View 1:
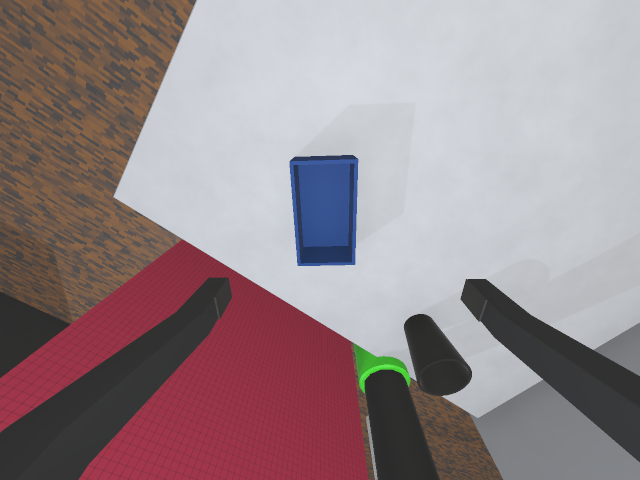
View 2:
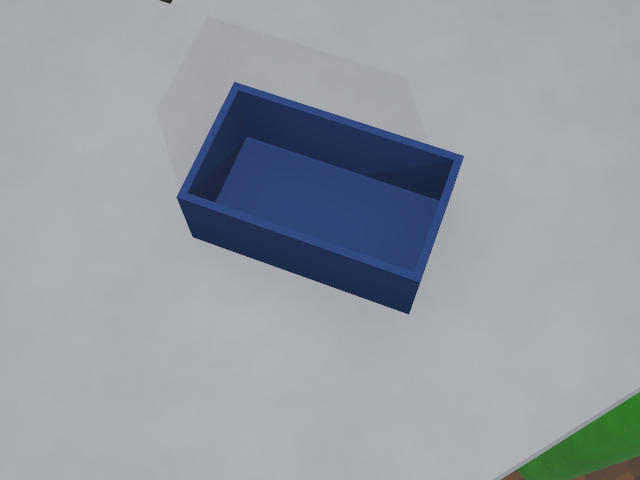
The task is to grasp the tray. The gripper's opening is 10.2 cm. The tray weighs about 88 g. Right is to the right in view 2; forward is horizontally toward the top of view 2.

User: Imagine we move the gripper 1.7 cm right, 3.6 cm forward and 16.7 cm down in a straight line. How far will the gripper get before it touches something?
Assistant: All the way
